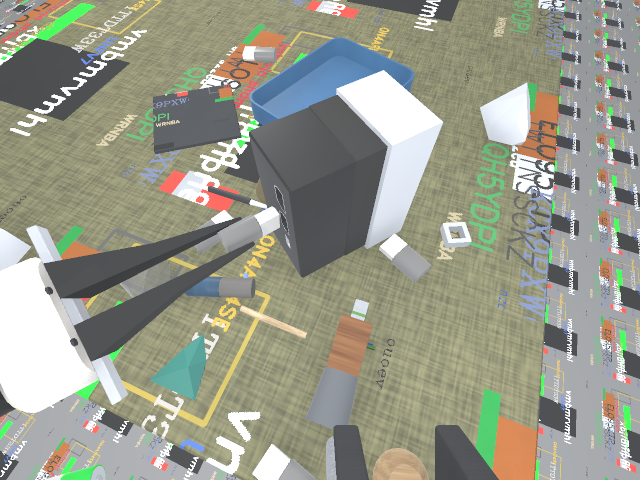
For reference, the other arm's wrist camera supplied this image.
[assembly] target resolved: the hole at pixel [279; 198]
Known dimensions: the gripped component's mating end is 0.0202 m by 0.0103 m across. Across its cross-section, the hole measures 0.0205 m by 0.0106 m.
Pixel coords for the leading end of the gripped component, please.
(276, 215)

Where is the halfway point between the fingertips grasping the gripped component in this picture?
(247, 231)

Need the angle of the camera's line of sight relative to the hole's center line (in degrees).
79

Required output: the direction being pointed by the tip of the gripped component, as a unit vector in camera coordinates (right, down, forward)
[0.82, -0.48, 0.32]

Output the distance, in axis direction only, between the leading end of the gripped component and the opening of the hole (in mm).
2

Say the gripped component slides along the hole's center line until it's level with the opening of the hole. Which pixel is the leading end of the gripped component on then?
(278, 214)

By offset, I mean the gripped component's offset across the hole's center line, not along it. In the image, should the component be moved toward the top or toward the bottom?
Top

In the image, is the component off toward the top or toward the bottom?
Bottom

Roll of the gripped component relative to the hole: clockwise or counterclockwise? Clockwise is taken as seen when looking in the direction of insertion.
Clockwise

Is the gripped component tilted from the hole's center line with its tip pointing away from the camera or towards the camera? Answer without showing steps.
Away

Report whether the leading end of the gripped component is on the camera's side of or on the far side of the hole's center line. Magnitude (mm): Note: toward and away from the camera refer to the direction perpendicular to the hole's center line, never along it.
Unclear from this view: somewhere between 24 mm to the far side and 38 mm to the far side. A closer look or another angle would help.

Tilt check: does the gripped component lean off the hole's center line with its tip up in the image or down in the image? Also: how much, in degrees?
2 degrees up

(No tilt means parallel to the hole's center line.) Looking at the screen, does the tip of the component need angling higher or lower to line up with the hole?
Lower
